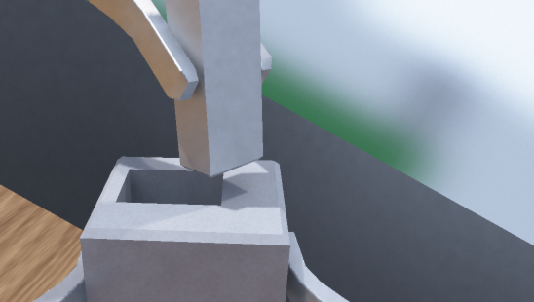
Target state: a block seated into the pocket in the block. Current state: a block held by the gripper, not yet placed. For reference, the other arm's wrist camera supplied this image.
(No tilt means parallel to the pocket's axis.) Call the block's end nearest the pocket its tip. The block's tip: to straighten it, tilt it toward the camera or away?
Away, by 2°.
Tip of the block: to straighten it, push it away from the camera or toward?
Away
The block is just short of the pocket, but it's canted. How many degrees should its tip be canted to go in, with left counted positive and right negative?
+4°
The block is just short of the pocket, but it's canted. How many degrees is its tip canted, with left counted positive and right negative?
-4°
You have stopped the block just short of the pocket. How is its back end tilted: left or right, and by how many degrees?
Left, 4°
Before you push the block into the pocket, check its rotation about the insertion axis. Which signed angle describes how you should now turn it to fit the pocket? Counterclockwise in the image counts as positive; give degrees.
-43°
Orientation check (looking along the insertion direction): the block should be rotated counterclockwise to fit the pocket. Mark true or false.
False
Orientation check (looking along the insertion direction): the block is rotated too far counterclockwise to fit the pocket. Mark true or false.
True
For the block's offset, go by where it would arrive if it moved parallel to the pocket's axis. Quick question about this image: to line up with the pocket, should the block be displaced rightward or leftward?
It should be displaced leftward.
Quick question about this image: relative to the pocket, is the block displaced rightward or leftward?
It's displaced rightward.
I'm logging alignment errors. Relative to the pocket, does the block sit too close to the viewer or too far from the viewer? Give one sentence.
It sits too close to the viewer.
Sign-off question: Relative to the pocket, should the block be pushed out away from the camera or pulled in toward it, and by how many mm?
Out away from the camera, 1 mm
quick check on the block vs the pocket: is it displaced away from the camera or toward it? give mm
toward the camera, 1 mm
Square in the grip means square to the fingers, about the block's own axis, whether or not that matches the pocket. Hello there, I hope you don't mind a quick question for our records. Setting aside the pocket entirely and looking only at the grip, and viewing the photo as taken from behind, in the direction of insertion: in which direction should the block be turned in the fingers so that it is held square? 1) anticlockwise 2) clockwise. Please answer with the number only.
2
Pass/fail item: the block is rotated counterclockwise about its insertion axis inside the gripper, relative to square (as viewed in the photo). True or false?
True
